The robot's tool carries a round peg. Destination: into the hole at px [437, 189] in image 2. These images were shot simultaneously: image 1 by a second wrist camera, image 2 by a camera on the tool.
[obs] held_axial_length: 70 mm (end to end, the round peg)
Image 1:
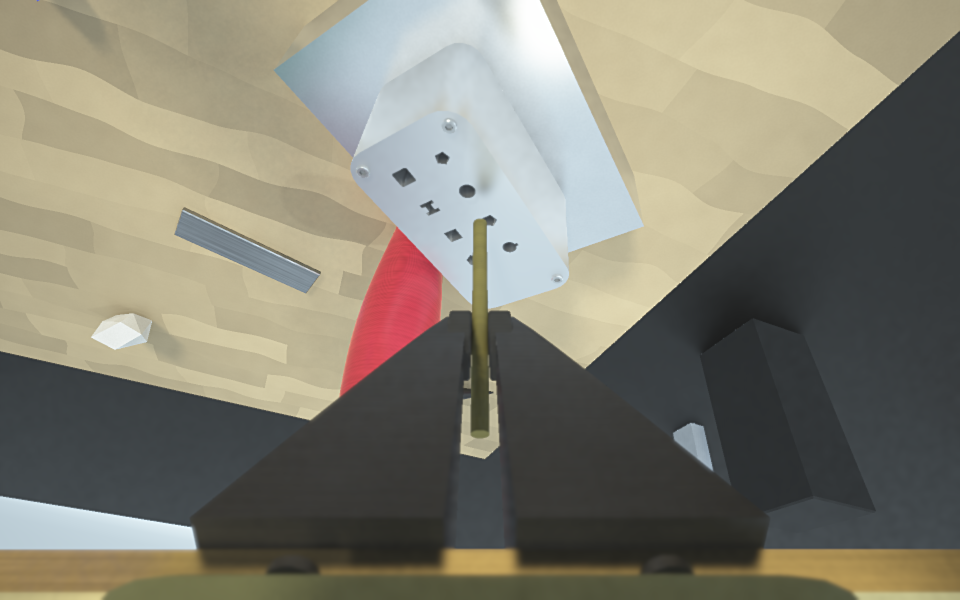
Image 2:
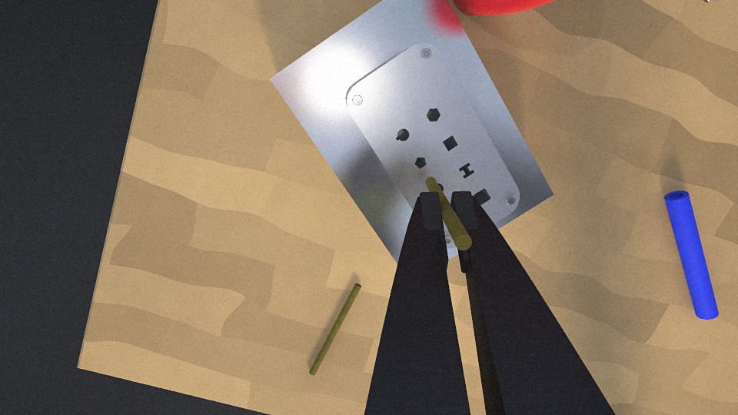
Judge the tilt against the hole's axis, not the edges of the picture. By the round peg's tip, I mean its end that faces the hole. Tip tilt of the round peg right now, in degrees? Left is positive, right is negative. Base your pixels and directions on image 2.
-4°
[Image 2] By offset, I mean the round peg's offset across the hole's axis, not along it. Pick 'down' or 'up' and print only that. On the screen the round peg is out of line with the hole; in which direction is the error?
up
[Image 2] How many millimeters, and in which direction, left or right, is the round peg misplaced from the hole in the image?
4.9 mm, left
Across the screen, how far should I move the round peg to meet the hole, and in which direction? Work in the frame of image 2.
4.9 mm to the right
